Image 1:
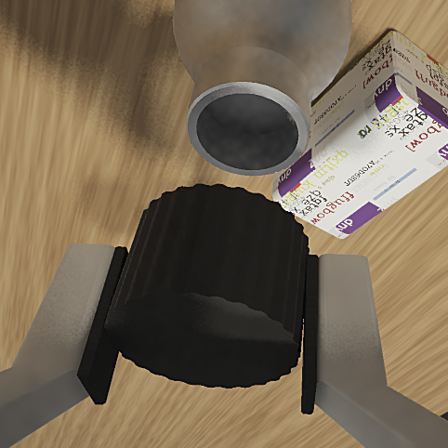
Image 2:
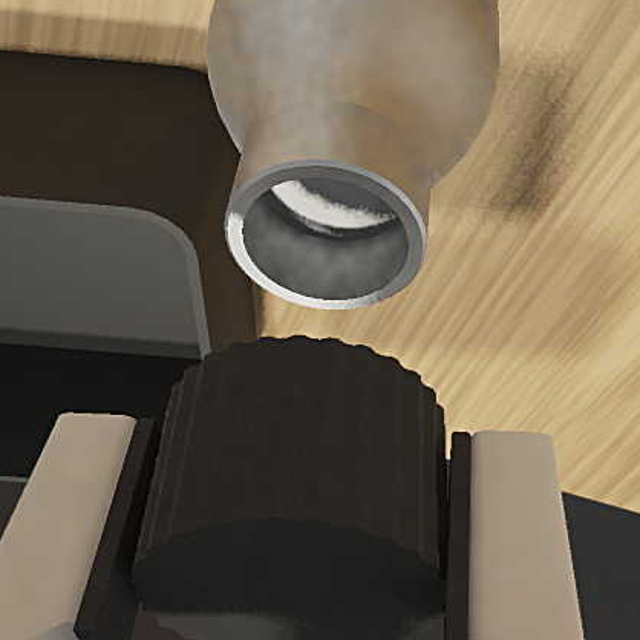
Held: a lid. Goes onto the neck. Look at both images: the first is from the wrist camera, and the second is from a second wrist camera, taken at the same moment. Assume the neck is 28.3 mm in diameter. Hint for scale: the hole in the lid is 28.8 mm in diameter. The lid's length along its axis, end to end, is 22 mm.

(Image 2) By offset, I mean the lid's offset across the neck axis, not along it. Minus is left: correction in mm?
-1.4 mm
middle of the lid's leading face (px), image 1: (224, 242)
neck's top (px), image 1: (247, 134)
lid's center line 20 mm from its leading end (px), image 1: (205, 336)
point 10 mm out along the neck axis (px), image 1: (243, 165)
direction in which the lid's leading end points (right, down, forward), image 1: [0.09, -0.74, 0.67]
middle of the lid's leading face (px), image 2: (308, 424)
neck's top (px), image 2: (325, 243)
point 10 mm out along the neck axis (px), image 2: (317, 294)
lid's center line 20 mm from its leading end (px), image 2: (293, 581)
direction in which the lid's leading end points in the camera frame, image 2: [-0.01, -0.76, 0.65]
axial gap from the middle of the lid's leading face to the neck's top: 31.0 mm
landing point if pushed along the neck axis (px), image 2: (335, 244)
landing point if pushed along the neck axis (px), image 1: (241, 133)
